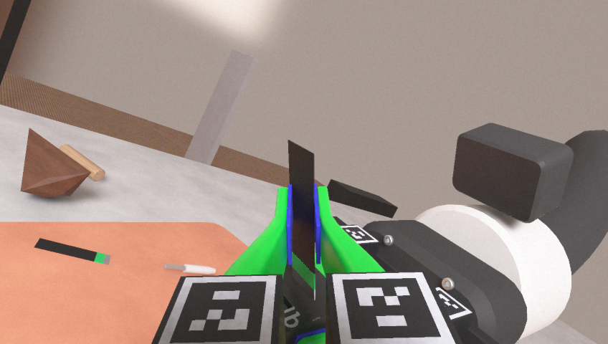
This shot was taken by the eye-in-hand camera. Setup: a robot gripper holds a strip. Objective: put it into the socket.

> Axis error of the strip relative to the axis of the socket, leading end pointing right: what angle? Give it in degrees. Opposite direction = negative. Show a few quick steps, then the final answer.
Leading end at (303, 287)
30 mm back along its center line: (301, 206)
If it were straight, that would be at (314, 207)
The difference has a component of 12.5 px left
At about 3.39 px/mm, that's 12.5 / 3.39 = 3.7 mm
Its back end leans asin(3.7 / 30) = 7° that way, so its leading end points right
So: 7
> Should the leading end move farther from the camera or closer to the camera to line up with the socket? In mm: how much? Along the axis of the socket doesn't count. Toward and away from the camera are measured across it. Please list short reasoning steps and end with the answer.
Leading end at (303, 287), socket at (279, 292)
Gap along the axis ≈ 2.7 mm
Pushed straight in, it lands at (302, 294)
Its miss has a component of 1.0 px farther from the camera
Scale that way ≈ 2.12 px/mm
Offset = 1.0 / 2.12 = 0.5 mm
So: closer, 0.5 mm
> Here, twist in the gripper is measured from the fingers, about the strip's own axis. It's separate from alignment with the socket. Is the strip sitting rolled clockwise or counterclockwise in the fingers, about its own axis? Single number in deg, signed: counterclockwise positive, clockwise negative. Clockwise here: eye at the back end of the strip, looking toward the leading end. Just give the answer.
30
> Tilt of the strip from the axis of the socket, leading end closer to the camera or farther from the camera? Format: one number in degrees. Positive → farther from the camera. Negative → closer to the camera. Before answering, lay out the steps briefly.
If it were straight, the strip would be seen about 50° from end-on
It's seen about 50° from end-on
Its back end leans 50 - 50 = 0°
So: 0
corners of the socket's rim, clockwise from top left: (266, 279), (270, 278), (293, 306), (288, 307)
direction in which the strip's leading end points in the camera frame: [0.02, 0.92, 0.40]
